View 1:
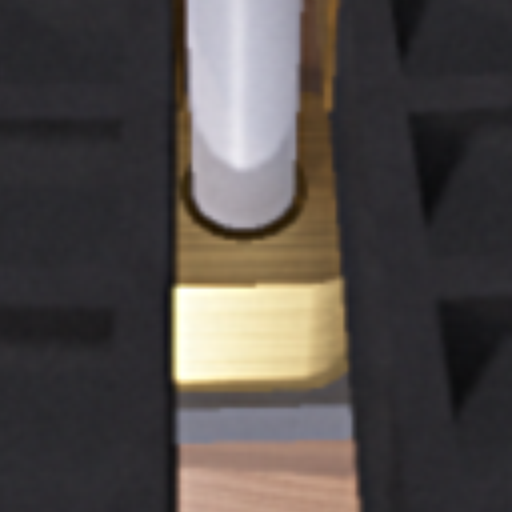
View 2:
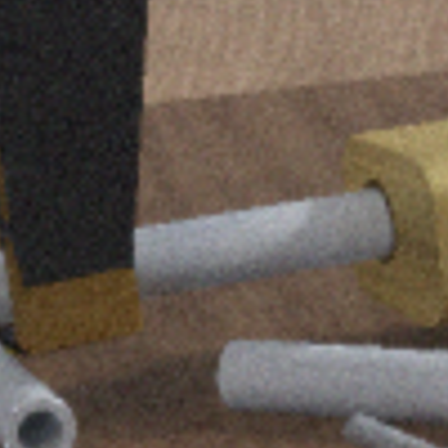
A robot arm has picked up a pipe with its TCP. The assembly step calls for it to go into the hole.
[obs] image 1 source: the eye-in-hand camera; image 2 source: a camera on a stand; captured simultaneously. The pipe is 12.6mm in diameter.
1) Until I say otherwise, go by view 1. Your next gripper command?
It's lined up and straight, so guide it straight in.
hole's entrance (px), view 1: [244, 189]
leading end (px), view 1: [243, 187]
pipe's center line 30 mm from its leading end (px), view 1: [244, 34]
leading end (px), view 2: [378, 223]
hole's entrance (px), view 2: [378, 221]
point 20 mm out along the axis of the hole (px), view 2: [277, 239]
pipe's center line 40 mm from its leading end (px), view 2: [171, 258]
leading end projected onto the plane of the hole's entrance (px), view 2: [378, 222]
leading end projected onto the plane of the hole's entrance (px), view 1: [243, 188]
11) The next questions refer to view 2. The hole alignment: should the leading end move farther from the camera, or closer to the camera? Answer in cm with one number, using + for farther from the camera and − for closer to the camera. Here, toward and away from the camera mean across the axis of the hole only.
0.00
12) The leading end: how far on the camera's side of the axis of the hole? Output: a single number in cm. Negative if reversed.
0.00
